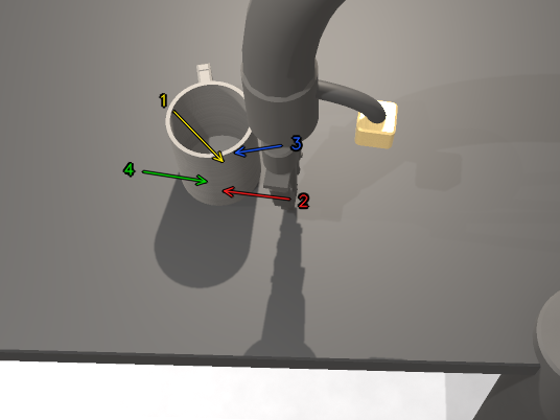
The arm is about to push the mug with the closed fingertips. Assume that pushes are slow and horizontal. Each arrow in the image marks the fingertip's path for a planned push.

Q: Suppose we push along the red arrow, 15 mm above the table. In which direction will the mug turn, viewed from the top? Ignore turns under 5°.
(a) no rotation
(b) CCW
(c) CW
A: c
